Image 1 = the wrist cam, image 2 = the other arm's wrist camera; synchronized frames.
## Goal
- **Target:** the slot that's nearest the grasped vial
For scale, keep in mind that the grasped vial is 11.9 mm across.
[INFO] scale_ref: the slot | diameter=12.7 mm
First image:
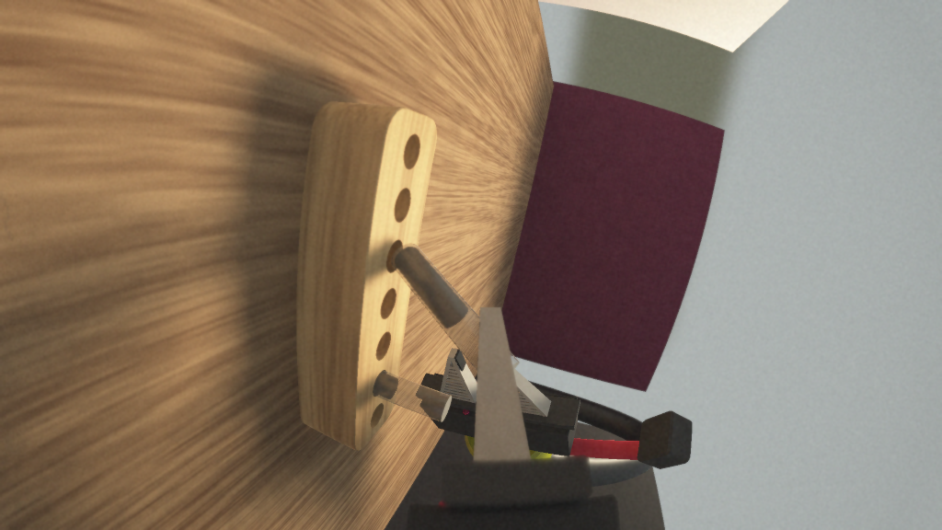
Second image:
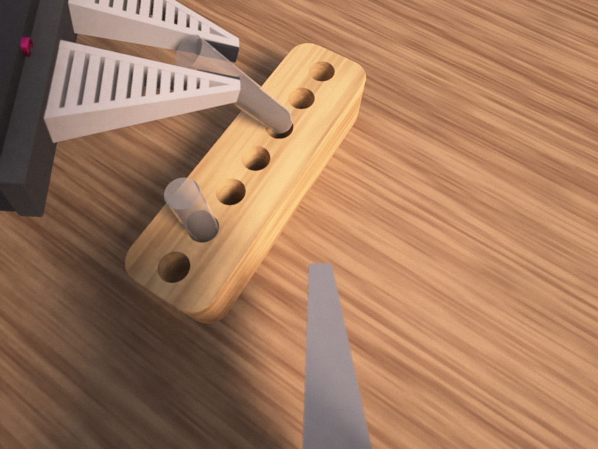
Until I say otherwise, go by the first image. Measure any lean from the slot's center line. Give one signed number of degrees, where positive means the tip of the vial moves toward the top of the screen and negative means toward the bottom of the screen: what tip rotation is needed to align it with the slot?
-29
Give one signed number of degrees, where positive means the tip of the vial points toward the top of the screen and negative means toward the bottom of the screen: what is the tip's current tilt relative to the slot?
29
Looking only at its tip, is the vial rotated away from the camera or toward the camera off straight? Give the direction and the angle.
Away from the camera, 14°
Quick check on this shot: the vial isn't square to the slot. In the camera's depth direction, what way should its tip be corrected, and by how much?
Toward the camera, 14°
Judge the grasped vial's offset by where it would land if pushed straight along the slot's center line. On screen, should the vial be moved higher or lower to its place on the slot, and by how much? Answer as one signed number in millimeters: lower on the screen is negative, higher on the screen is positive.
-1.6 mm
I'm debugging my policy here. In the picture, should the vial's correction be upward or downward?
Downward
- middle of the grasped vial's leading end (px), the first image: [403, 254]
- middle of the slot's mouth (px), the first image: [394, 256]
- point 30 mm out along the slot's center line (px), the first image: [471, 278]
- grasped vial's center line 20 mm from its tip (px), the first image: [435, 292]
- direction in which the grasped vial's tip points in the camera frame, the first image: [-0.62, -0.67, 0.41]
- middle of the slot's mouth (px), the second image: [279, 127]
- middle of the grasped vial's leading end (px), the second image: [282, 122]
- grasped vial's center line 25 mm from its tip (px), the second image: [248, 96]
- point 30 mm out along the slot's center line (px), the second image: [276, 79]
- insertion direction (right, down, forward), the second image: [0.00, 0.38, 0.93]
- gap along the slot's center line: 0.30 cm
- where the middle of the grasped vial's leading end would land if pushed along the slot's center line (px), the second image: [283, 126]
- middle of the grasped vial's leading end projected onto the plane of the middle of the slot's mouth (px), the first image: [396, 252]
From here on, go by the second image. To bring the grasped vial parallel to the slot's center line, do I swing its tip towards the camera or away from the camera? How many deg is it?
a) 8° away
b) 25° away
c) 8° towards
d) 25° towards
c
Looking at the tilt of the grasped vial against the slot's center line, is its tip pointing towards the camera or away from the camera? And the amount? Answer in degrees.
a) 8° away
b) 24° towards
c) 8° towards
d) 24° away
a
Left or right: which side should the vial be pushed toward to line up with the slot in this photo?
left
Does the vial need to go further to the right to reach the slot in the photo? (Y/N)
N
